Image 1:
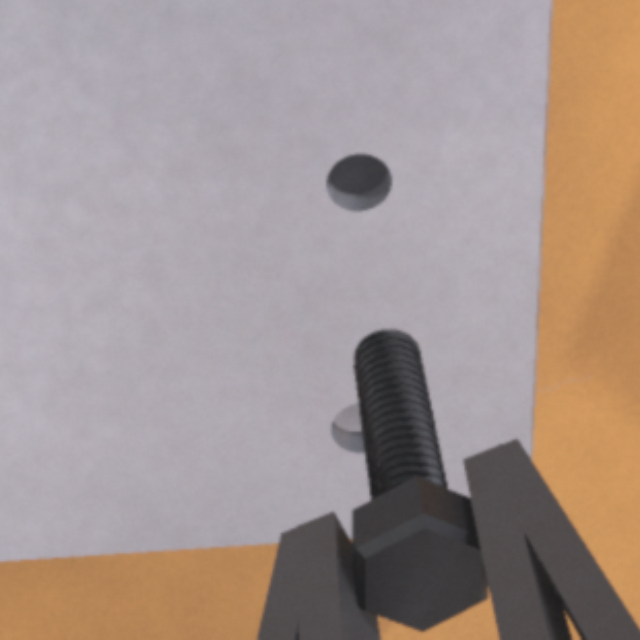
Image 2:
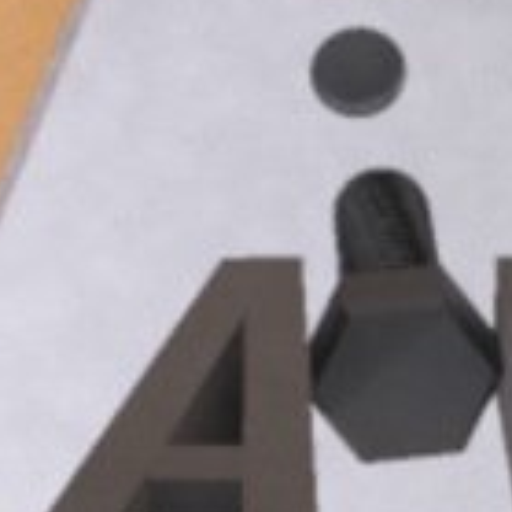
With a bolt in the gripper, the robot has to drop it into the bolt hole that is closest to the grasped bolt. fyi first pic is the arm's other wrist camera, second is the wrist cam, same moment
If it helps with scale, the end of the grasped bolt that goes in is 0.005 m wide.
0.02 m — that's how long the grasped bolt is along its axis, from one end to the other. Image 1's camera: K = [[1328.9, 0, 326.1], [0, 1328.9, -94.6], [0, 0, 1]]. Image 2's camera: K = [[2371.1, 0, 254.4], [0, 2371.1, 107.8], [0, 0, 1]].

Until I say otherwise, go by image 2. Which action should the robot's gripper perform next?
It's lined up and straight, so push it straight in.
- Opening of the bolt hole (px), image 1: [359, 182]
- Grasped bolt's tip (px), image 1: [386, 355]
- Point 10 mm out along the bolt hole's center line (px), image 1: [370, 248]
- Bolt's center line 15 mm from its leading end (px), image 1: [413, 515]
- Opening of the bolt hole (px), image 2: [358, 72]
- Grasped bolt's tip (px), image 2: [380, 210]
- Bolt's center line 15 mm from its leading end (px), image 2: [397, 335]
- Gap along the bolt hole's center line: 22.8 mm
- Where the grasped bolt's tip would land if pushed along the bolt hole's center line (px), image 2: [361, 68]
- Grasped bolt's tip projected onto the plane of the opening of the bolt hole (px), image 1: [358, 186]
